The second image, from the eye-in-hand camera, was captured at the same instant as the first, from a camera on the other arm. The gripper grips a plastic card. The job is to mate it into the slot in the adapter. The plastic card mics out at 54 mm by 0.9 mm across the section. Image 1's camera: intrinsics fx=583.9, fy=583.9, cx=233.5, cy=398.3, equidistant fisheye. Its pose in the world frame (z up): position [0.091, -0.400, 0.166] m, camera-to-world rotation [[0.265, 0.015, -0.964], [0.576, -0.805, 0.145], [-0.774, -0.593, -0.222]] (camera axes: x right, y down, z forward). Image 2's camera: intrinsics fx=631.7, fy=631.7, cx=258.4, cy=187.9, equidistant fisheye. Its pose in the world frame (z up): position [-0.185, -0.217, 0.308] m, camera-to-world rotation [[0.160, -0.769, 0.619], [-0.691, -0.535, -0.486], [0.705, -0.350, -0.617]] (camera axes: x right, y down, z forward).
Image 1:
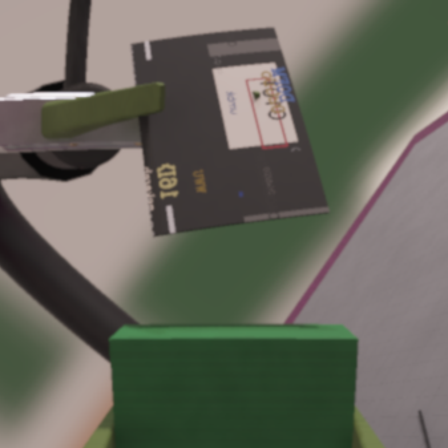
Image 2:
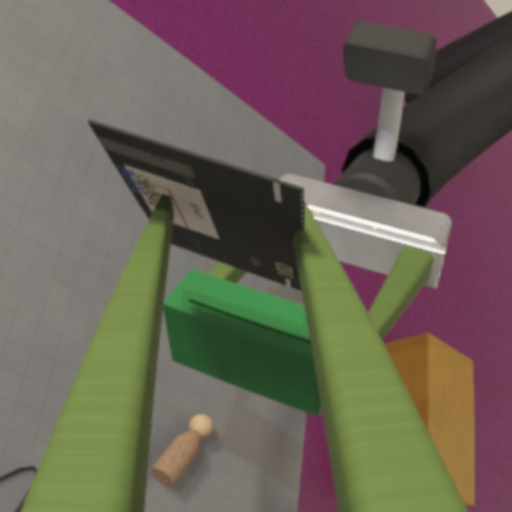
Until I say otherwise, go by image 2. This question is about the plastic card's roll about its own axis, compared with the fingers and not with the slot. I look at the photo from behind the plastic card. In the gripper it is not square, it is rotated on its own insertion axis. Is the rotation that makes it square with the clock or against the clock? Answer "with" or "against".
against
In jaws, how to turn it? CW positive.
-24°
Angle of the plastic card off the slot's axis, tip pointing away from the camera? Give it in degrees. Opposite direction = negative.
30
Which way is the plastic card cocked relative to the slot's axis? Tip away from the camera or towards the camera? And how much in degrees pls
away, 30°
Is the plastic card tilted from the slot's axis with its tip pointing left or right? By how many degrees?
right, 5°
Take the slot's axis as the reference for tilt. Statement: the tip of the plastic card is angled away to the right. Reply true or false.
true
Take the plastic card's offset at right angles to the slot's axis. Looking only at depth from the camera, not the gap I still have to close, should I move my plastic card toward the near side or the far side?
Toward the far side.
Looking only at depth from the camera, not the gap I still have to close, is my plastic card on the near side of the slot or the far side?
It's on the near side.
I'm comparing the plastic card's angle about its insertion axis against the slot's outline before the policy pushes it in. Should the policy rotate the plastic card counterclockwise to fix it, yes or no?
No.
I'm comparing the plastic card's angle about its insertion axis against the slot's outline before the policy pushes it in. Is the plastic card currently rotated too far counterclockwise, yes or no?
Yes.
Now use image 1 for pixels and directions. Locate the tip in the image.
(242, 223)
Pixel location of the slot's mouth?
(228, 326)
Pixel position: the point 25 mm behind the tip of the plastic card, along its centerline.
(228, 157)
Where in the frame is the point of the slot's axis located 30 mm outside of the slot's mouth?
(227, 226)
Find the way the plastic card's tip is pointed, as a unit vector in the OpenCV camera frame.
[0.16, 0.96, -0.21]
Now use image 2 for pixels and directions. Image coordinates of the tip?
(232, 265)
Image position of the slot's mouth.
(250, 321)
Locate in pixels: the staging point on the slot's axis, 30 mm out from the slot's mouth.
(248, 264)
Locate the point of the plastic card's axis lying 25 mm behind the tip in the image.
(223, 242)
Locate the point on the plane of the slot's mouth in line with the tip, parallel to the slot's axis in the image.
(236, 324)
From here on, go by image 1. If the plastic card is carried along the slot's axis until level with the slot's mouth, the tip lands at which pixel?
(242, 324)
